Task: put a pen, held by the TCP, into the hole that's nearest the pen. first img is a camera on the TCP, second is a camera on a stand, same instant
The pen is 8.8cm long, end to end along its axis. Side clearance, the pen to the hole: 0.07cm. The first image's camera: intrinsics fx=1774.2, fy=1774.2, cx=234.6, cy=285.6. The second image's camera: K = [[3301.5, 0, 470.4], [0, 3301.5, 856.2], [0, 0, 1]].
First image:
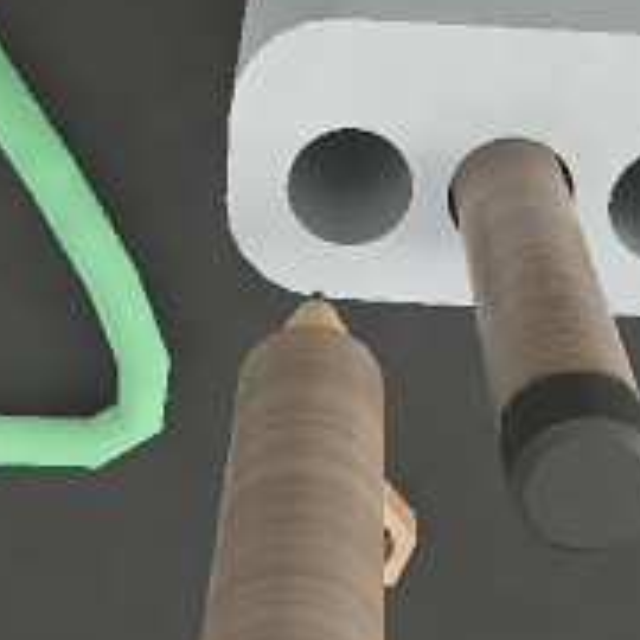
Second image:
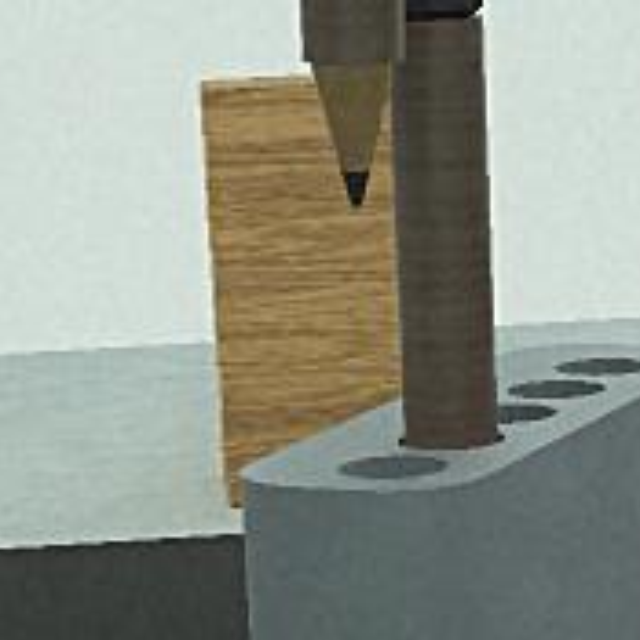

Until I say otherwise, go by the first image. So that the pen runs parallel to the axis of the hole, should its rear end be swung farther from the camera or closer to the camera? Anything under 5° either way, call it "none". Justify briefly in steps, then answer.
If it were straight, the pen would be seen about 25° from end-on
It's seen about 27° from end-on
Its rear end leans 27 - 25 = 2° farther from the camera, so its leading end points closer to the camera
Answer: none
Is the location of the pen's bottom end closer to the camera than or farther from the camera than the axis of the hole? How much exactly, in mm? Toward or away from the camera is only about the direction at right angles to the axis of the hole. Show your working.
The first image: leading end at (317, 296), hole at (349, 187)
The second image: leading end at (356, 205), hole at (393, 467)
Let g be the gap along the axis, d the offset away from the first image's camera, and s the offset to the right in the first image
s ≈ -2.9 mm
In the first image it looks 8.6 mm out along the axis: 0.36 g + 0.93 d + 0.02 s = 8.6
In the second image it looks 27.2 mm out along the axis: 0.98 g - 0.07 d + 0.19 s = 27.2
Solving: g = 28.2 mm, d = -1.6 mm
Answer: Closer, 1.6 mm
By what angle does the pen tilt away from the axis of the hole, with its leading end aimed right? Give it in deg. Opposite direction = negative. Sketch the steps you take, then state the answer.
Leading end at (317, 296)
30 mm back along its center line: (302, 503)
If it were straight, that would be at (316, 488)
The difference has a component of 14.0 px left
At about 15.39 px/mm, that's 14.0 / 15.39 = 0.9 mm
Its rear end leans asin(0.9 / 30) = 2° that way, so its leading end points right
Answer: 2
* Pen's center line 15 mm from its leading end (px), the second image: (352, 58)
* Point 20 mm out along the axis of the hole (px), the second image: (384, 280)
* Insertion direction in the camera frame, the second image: [0.04, 0.95, 0.32]
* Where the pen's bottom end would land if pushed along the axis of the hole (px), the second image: (369, 472)
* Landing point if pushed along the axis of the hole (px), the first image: (318, 172)
